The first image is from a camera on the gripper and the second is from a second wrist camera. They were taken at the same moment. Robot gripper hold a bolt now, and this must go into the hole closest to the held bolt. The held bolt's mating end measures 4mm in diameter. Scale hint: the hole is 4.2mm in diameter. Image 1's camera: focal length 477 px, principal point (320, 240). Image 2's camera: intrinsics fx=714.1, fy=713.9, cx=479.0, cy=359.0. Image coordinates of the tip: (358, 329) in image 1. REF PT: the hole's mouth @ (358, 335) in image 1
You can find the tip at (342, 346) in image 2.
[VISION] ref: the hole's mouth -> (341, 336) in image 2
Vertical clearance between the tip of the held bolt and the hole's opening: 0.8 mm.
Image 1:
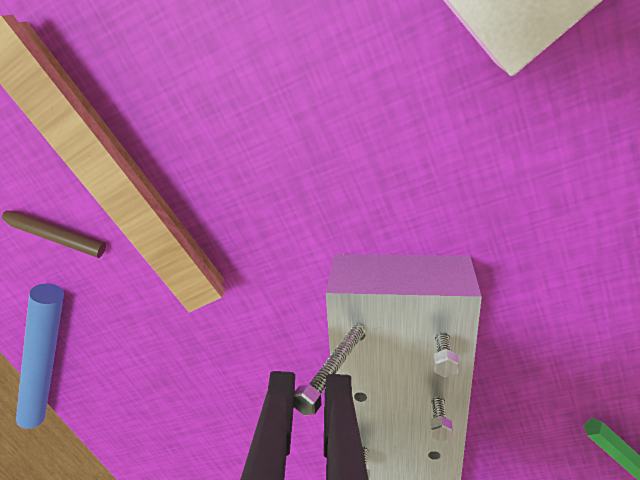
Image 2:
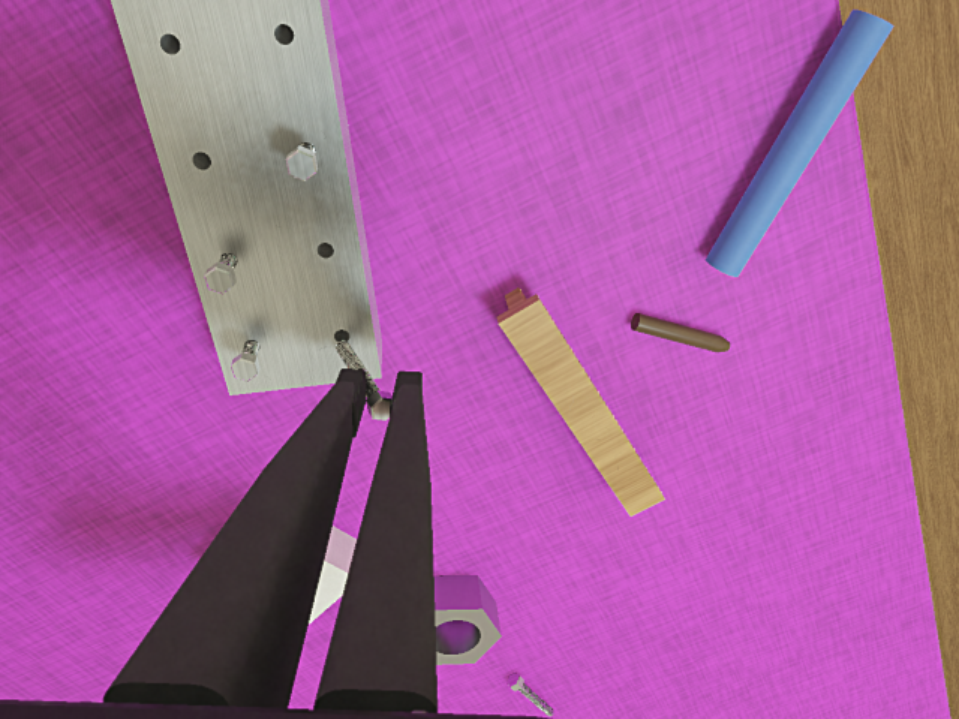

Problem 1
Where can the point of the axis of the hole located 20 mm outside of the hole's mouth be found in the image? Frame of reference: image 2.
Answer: (337, 375)
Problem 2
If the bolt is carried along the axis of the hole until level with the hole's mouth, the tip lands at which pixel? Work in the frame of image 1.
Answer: (359, 327)
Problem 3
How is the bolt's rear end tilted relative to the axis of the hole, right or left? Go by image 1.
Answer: left
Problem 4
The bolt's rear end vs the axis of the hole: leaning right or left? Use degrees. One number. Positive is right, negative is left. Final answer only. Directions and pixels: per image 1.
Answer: -20
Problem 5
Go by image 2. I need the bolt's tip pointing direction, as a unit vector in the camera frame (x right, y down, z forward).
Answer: [-0.45, -0.48, 0.75]
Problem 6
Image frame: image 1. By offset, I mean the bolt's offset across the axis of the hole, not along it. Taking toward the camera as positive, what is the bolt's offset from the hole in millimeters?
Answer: 3 mm
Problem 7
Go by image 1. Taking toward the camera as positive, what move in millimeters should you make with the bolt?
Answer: -3 mm
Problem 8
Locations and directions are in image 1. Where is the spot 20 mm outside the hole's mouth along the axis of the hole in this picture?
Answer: (353, 384)
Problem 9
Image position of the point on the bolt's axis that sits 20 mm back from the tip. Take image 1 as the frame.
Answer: (327, 371)
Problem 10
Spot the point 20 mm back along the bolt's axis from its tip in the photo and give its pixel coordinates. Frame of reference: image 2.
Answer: (366, 382)
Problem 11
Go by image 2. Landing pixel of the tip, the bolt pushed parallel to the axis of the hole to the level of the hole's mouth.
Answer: (342, 345)
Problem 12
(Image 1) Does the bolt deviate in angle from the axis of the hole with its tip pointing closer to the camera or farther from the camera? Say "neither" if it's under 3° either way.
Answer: neither
